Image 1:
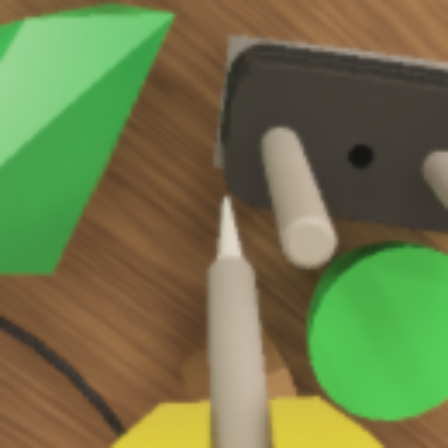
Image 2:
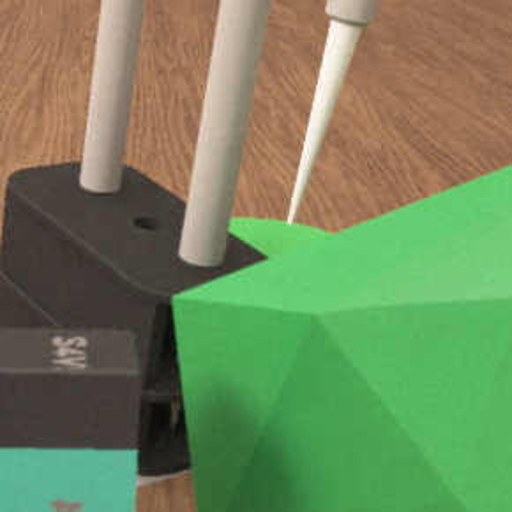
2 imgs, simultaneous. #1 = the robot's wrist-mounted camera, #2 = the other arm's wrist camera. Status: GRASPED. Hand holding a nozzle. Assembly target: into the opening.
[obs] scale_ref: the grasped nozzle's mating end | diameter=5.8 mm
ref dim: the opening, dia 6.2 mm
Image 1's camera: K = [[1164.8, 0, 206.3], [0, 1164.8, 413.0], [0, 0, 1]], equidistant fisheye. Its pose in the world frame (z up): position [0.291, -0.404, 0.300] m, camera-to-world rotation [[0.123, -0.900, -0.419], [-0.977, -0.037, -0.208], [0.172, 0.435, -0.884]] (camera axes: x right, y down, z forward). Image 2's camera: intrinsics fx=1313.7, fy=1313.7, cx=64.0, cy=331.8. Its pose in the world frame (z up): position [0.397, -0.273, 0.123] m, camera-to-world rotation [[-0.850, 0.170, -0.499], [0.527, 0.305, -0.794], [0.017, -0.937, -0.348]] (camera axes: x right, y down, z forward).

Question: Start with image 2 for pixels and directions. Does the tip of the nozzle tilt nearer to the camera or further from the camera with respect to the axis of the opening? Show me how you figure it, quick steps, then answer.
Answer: If it were straight, the nozzle would be seen about 68° from end-on
It's seen about 73° from end-on
Its rear end leans 73 - 68 = 5° further from the camera, so its tip points nearer to the camera
Answer: Nearer
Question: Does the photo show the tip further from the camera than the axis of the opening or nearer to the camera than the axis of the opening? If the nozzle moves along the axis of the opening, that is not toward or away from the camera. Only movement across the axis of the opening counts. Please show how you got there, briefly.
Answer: Image 2: tip at (289, 223), opening at (147, 223)
Image 1: tip at (226, 199), opening at (361, 156)
Let g be the gap along the axis, d the offset away from image 2's camera, and s the offset to the right in image 2
s ≈ 28.6 mm
In image 2 it looks 3.9 mm out along the axis: 0.92 g + 0.4 d - 0.02 s = 3.9
In image 1 it looks -7.2 mm out along the axis: 0.25 g + 0.95 d + 0.16 s = -7.2
Solving: g = 11.6 mm, d = -15.4 mm
Answer: Nearer
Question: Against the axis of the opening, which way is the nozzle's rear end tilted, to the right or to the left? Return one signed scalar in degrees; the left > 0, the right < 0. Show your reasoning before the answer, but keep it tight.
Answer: Tip at (289, 223)
30 mm back along its center line: (332, 75)
If it were straight, that would be at (320, 76)
The difference has a component of 12.0 px to the right
At about 5.43 px/mm, that's 12.0 / 5.43 = 2.2 mm
Its rear end leans asin(2.2 / 30) = 4° that way, so its tip points to the left
Answer: -4
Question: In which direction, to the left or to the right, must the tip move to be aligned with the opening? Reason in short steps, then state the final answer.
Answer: Tip at (289, 223), opening at (147, 223)
Gap along the axis ≈ 11.6 mm
Pushed straight in, it lands at (279, 276)
Its miss has a component of 138.9 px to the right
Scale that way ≈ 4.86 px/mm
Offset = 138.9 / 4.86 = 28.6 mm
Answer: Left
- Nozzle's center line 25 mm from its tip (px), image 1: (228, 243)
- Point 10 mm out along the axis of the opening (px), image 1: (366, 166)
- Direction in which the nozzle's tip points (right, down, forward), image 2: [-0.19, 0.89, 0.40]
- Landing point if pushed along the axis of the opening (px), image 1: (225, 187)
